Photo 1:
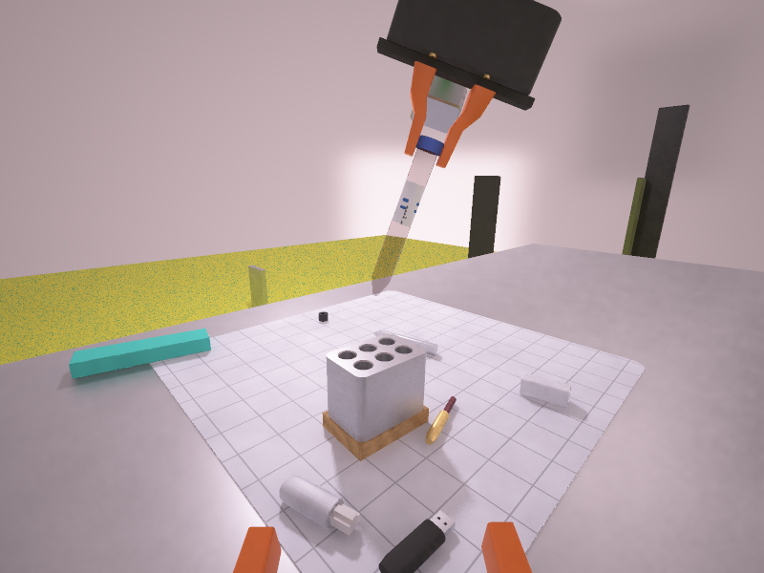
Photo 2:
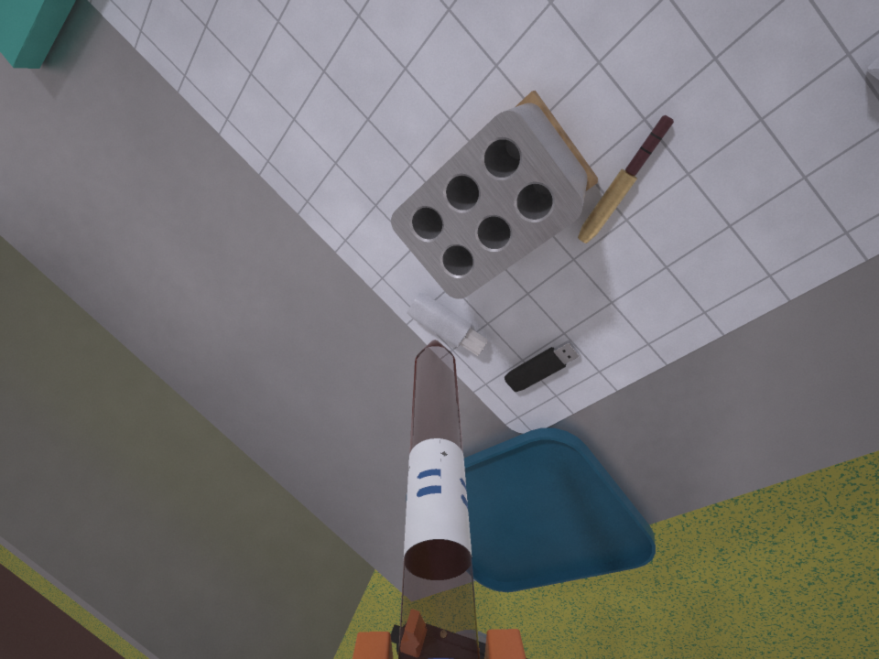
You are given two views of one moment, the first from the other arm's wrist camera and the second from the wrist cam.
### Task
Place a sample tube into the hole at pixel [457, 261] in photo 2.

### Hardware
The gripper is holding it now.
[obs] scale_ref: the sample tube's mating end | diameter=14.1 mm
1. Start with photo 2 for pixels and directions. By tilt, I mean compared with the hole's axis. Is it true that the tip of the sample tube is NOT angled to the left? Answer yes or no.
no
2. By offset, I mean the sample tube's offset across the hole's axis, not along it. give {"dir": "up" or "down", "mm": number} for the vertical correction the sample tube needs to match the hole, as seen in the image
{"dir": "up", "mm": 8}
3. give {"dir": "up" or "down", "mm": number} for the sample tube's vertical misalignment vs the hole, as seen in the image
{"dir": "down", "mm": 8}
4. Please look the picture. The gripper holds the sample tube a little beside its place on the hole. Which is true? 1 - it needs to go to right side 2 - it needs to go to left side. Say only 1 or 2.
2
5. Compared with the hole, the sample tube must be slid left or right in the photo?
Left
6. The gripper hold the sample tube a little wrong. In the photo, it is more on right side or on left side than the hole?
Right side
